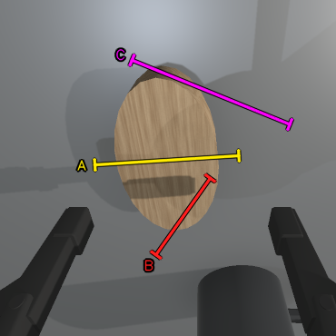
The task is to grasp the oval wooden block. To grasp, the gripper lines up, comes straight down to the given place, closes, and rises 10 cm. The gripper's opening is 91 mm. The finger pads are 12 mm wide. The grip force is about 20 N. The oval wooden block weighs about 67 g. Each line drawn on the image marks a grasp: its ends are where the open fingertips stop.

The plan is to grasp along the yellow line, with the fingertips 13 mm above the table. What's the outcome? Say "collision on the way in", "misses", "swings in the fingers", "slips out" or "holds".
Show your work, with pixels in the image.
Open fingertips: (94, 164) and (238, 155)
Way in: clear.
The fingers overlap it by 9 mm from their tips.
Width at the pads: 59 mm
Once gripped, the pads press on it head-on.
Weight: about 67 g
Center of mass: (169, 158), 0 mm horizontally from the middle of where it's gripped
The pads can hold that.
Answer: holds
